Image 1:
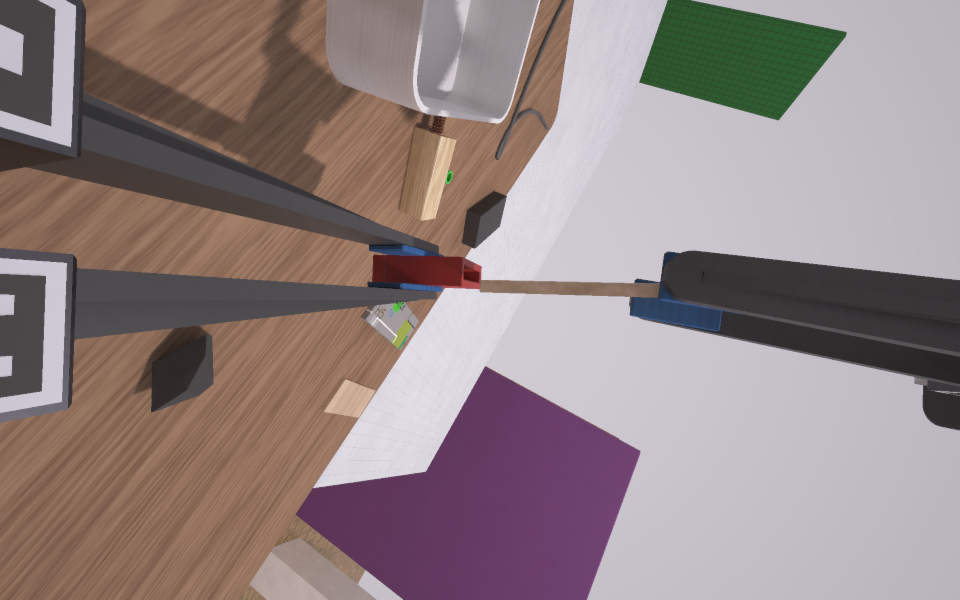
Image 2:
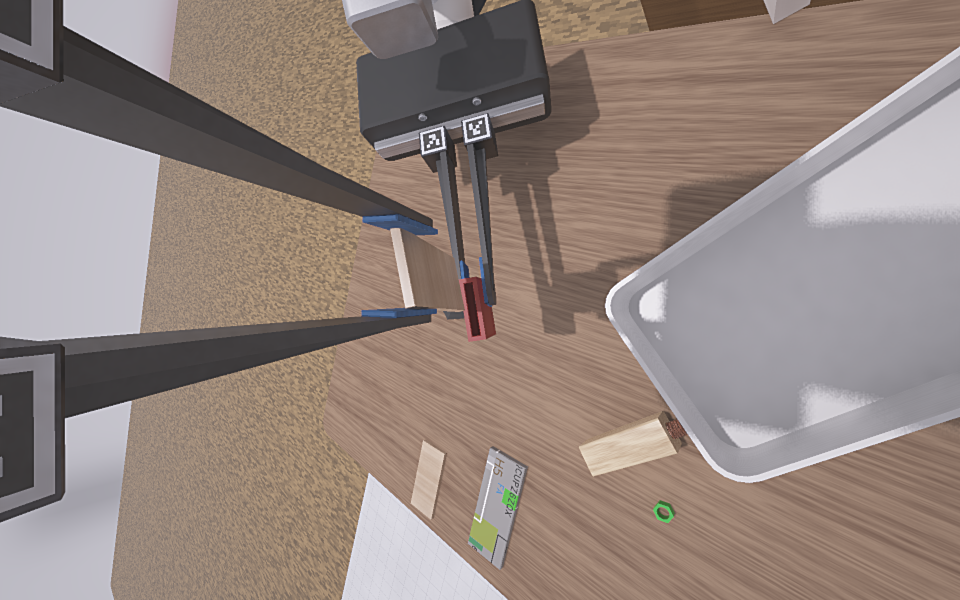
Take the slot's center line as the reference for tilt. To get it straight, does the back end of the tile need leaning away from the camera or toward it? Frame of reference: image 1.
Away from the camera
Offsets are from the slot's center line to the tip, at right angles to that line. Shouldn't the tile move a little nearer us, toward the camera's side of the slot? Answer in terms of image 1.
No
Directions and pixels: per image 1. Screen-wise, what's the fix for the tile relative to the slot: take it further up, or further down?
Take it further up on the screen.
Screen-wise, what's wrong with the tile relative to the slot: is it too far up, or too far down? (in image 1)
It's too far down on the screen.
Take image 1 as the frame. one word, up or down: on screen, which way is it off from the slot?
down
